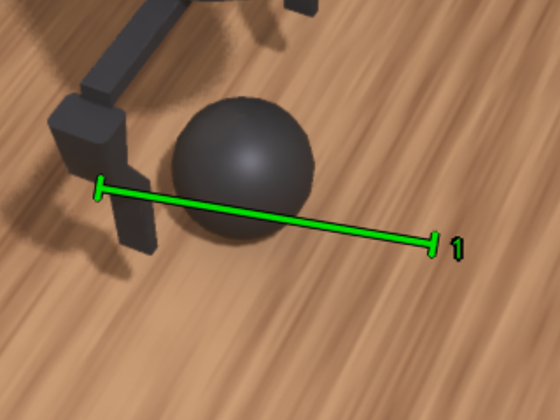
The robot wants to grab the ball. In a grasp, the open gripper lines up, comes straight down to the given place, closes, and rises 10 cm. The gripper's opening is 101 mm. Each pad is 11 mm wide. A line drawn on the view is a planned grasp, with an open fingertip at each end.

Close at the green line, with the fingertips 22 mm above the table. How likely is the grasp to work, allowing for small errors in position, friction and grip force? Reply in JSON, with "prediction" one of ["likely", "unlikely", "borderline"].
{"prediction": "unlikely"}
